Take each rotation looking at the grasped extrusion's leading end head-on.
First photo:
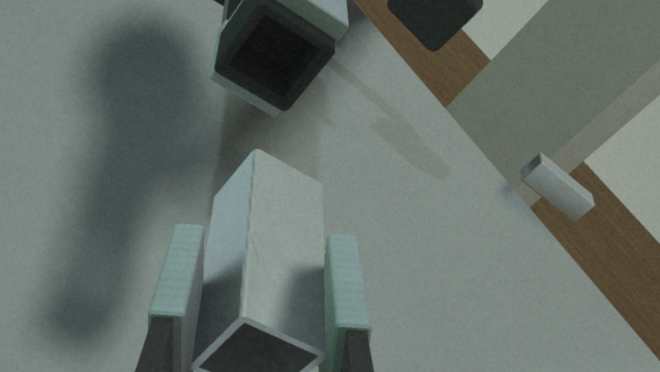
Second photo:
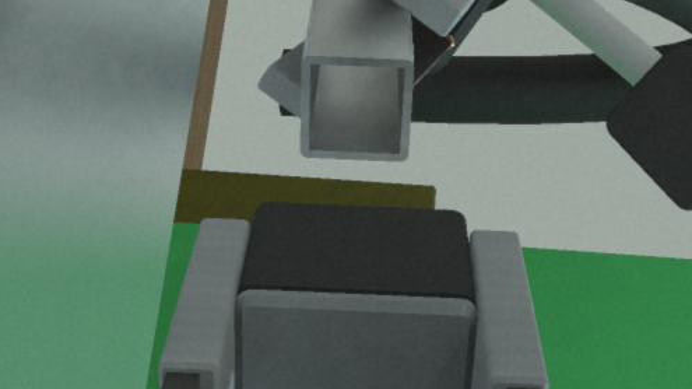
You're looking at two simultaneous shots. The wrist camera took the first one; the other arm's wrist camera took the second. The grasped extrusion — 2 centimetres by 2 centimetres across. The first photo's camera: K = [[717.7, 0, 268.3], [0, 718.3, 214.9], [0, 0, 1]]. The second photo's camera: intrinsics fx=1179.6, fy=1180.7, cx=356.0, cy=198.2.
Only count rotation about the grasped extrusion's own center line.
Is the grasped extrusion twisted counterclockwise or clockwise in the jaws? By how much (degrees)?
Counterclockwise, 31 degrees
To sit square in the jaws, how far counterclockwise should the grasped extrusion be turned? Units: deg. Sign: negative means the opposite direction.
-31
